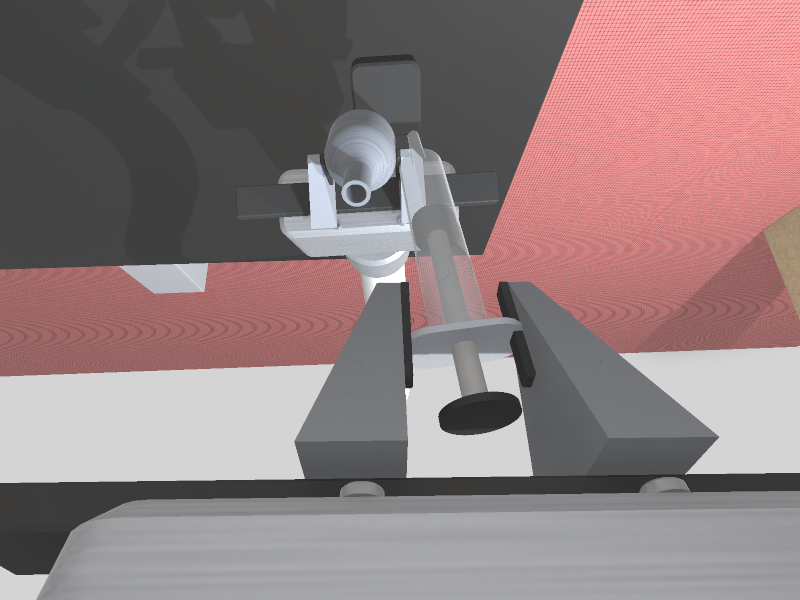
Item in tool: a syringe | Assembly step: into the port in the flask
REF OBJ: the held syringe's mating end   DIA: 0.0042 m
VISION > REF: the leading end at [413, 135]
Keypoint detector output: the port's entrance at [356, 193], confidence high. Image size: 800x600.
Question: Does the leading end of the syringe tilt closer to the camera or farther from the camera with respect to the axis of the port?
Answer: Closer
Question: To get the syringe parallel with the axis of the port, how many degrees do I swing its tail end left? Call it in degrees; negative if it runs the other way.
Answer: +6
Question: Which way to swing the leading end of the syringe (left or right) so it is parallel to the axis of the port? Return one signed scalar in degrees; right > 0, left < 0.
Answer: +6
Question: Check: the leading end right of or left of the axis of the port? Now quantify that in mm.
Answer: Right, 18.3 mm
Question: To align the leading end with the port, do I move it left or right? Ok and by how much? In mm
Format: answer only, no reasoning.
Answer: Left, 18.3 mm
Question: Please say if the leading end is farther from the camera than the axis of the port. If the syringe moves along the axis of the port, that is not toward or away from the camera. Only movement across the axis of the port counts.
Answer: No
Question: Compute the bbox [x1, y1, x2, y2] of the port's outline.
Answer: [345, 184, 366, 203]
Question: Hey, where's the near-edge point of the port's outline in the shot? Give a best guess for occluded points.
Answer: [356, 184]
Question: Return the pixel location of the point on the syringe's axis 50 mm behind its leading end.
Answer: [440, 249]
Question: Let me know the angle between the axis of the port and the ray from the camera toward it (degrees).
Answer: 29°
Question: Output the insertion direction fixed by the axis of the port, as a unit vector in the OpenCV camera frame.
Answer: [-0.02, -0.66, 0.75]
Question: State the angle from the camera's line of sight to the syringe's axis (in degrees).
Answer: 32°
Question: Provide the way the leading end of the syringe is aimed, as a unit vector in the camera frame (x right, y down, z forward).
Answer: [-0.11, -0.77, 0.62]
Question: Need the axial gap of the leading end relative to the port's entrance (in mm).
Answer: 7.8 mm
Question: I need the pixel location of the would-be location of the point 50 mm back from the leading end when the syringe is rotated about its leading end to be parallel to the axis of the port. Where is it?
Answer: [421, 222]
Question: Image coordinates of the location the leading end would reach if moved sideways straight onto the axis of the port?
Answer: [354, 204]
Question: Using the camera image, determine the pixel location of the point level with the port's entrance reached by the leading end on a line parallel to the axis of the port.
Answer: [412, 126]
